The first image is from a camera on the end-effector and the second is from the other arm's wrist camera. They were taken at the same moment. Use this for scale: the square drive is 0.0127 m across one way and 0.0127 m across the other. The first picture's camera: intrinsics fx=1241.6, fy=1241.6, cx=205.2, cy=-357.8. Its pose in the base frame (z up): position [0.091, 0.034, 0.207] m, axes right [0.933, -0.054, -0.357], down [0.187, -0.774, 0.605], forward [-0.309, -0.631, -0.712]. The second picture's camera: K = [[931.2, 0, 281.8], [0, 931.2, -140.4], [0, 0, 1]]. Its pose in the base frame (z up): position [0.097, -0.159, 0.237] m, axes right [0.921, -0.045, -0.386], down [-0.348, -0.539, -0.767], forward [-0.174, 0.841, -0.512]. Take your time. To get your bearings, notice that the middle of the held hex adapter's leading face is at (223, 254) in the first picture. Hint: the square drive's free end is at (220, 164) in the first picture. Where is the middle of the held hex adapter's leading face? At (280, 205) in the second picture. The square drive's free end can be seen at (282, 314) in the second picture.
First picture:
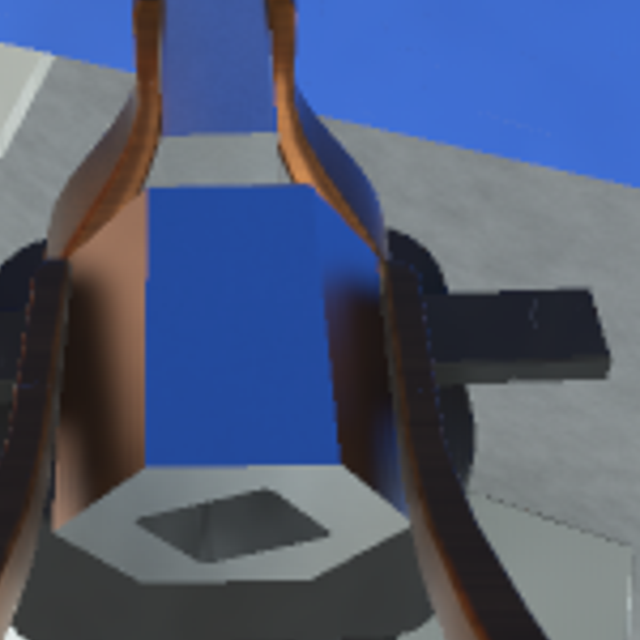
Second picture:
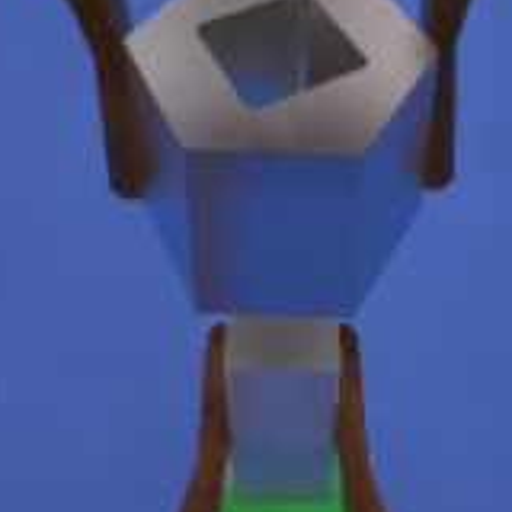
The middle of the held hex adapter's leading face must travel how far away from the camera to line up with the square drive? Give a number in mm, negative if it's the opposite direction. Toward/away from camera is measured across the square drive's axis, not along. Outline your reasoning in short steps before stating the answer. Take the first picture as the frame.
The first picture: leading end at (223, 254), square drive at (220, 164)
The second picture: leading end at (280, 205), square drive at (282, 314)
Let g be the gap along the axis, d the offset away from the first picture's camera, and s the offset to the right in the first picture
s ≈ -0.1 mm
In the first picture it looks 8.3 mm out along the axis: 0.88 g + 0.47 d = 8.3
In the second picture it looks 10.9 mm out along the axis: 0.52 g - 0.86 d + 0.02 s = 10.9
Solving: g = 12.2 mm, d = -5.3 mm
So: 5.3
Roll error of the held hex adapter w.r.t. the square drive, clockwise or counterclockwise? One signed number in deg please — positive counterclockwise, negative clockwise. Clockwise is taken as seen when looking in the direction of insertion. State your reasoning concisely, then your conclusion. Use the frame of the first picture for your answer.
Across its leading end, its midline runs from (108, 287) to (344, 218)
Matched to the square drive, that would run from (89, 258) to (356, 249)
So it's rolled about 27° counterclockwise
So: 27
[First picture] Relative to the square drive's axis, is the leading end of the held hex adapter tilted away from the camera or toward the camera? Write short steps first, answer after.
Leading end at (223, 254)
20 mm back along its center line: (232, 481)
If it were straight, that would be at (232, 484)
The difference has a component of 2.6 px toward the camera
At about 3.94 px/mm, that's 2.6 / 3.94 = 0.7 mm
Its tail end leans asin(0.7 / 20) = 2° that way, so its leading end points away from the camera
So: away
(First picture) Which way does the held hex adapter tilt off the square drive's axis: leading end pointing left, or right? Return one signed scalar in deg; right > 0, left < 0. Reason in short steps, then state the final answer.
Leading end at (223, 254)
20 mm back along its center line: (232, 481)
If it were straight, that would be at (232, 484)
The difference has a component of 0.1 px left
At about 11.39 px/mm, that's 0.1 / 11.39 = 0.0 mm
Its tail end leans asin(0.0 / 20) = 0° that way
So: 0
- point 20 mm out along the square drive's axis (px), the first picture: (228, 359)
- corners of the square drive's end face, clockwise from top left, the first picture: (160, 136), (278, 132), (275, 190), (164, 194)
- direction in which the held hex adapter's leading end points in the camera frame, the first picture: [-0.03, -0.61, 0.80]
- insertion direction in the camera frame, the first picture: [-0.03, -0.63, 0.77]
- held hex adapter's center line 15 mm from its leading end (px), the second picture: (280, 107)
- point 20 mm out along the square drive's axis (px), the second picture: (282, 201)
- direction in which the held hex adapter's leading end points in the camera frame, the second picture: [0.00, 0.86, 0.51]
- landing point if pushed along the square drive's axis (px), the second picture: (280, 271)
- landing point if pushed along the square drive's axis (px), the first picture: (218, 139)
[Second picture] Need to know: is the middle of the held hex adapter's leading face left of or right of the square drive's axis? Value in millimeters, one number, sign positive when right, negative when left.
-0.2
